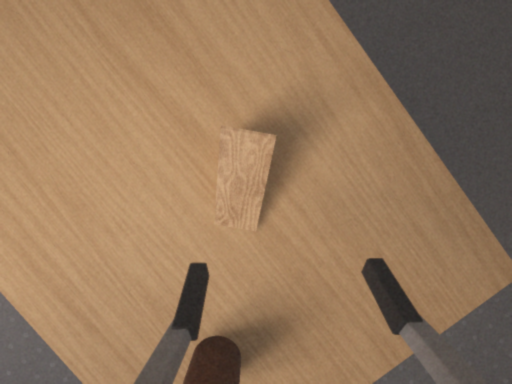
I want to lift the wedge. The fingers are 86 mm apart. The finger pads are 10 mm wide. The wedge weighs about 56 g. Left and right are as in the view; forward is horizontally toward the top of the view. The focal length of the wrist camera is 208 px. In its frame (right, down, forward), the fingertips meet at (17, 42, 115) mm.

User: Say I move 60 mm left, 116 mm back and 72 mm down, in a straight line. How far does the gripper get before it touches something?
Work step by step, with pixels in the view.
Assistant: Path of the gripper's tip: (286, 267) to (208, 355)
Height above the table: 94 mm to 22 mm
Nothing is in the way.
Answer: All the way

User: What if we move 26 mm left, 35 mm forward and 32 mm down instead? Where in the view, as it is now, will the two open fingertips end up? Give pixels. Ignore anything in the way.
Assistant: (179, 200) and (303, 198)

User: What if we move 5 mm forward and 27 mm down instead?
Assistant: (216, 244) and (342, 241)

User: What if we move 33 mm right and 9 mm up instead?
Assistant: (269, 276) and (436, 272)
